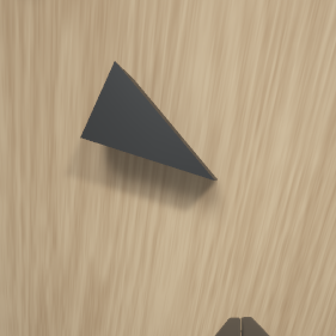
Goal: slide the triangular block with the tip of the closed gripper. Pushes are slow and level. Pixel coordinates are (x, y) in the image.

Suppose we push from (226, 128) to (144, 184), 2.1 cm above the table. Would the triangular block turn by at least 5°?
Yes
